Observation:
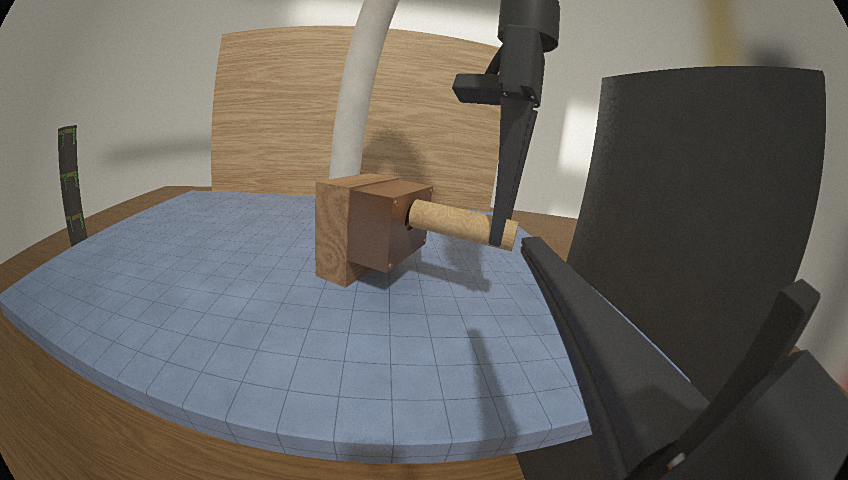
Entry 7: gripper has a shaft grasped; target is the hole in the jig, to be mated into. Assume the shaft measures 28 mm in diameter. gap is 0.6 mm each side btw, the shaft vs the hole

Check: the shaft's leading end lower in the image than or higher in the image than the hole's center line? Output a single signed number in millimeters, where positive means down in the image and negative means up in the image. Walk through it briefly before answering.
Tip at (415, 213), hole at (411, 216)
Gap along the axis ≈ 3.5 mm
Pushed straight in, it lands at (411, 212)
Its miss has a component of 4.4 px up in the image
Scale that way ≈ 0.99 px/mm
Offset = 4.4 / 0.99 = 4.4 mm
=> -4.4
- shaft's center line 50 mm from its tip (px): (462, 224)
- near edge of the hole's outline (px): (405, 215)
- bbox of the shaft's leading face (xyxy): [408, 199, 420, 226]
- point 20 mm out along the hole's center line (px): (429, 221)
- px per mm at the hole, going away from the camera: 0.4
